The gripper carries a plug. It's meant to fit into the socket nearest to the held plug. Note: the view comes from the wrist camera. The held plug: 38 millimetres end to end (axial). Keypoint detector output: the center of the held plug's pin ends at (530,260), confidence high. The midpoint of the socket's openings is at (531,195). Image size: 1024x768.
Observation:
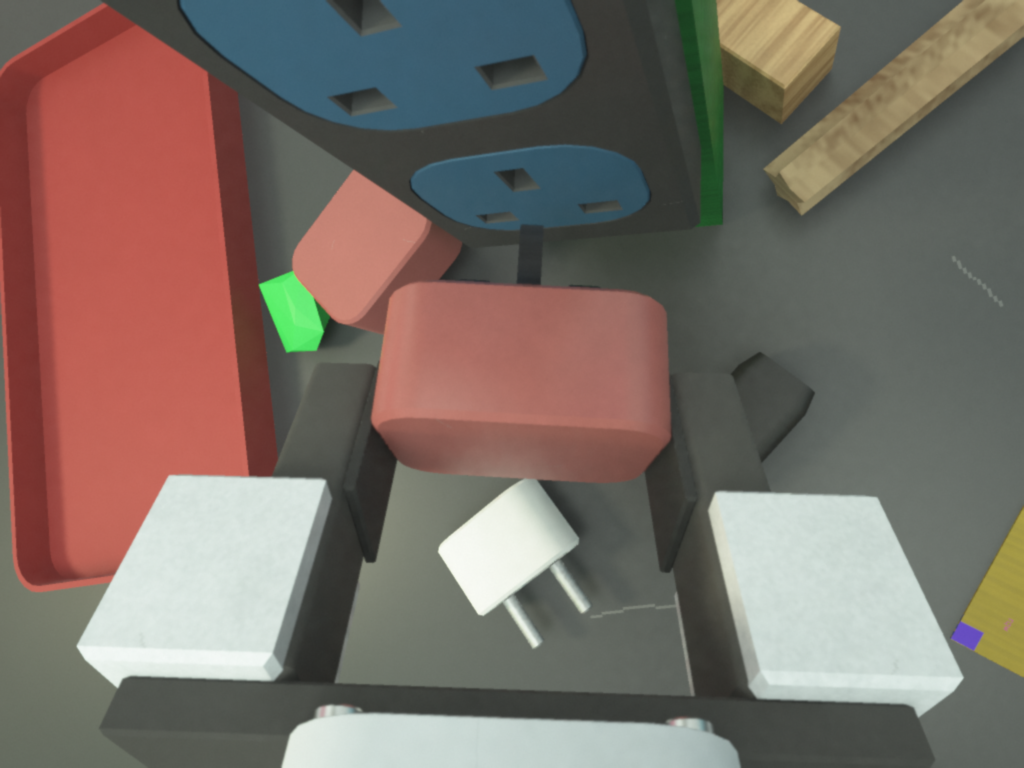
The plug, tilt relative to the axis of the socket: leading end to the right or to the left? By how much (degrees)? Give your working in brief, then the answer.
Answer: Leading end at (530,260)
30 mm back along its center line: (521,410)
If it were straight, that would be at (525,419)
The difference has a component of 4.3 px to the left
At about 5.63 px/mm, that's 4.3 / 5.63 = 0.8 mm
Its back end leans asin(0.8 / 30) = 2° that way, so its leading end points to the right
Final answer: Right, 2°
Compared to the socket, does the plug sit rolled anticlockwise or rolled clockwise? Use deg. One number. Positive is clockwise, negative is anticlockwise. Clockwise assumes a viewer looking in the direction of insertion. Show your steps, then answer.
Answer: Across its leading end, its midline runs from (455,256) to (605,264)
Matched to the socket, that would run from (462,270) to (604,248)
So it's rolled about 20° clockwise
Final answer: +20
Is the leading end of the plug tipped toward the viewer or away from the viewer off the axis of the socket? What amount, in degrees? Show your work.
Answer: If it were straight, the plug would be seen about 74° from end-on
It's seen about 57° from end-on
Its back end leans 74 - 57 = 17° toward the viewer, so its leading end points away from the viewer
Final answer: Away, 17°
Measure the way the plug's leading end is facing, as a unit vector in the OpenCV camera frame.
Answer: [0.06, -0.93, 0.37]
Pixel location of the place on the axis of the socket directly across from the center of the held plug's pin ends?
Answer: (530,259)
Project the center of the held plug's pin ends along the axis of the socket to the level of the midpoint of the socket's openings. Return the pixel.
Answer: (532,196)
